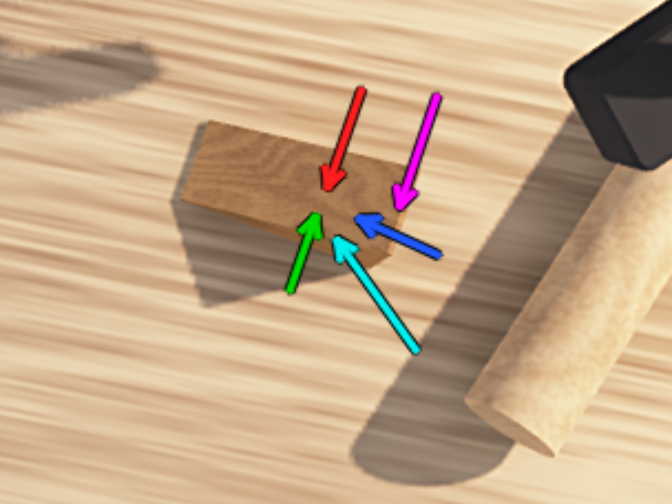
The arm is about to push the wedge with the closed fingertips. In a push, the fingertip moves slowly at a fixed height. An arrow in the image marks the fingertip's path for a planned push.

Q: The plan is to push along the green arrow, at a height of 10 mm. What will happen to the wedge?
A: It slides along with almost no turn.
